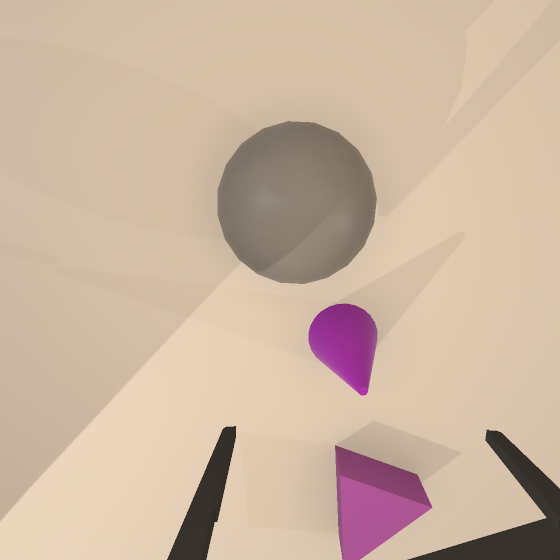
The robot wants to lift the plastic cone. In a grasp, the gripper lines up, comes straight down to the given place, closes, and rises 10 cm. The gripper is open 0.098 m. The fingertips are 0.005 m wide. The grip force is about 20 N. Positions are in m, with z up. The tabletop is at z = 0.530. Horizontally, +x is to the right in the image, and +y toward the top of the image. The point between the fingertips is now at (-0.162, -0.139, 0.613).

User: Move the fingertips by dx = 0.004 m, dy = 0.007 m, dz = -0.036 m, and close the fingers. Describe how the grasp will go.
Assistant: It's held firmly, and lifts cleanly.

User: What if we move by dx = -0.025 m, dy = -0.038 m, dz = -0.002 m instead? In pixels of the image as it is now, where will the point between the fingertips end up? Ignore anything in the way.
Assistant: (295, 507)

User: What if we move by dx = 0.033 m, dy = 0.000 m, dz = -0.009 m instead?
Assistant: (435, 420)

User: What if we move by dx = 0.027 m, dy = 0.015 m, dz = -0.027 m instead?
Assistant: (409, 368)

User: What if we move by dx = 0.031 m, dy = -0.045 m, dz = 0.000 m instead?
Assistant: (428, 527)

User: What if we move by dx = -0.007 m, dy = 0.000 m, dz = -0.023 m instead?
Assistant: (334, 401)

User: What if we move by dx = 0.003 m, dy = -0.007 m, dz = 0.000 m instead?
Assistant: (366, 448)

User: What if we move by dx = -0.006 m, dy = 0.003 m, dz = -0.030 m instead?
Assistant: (336, 387)

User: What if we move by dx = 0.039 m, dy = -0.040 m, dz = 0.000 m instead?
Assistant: (449, 518)
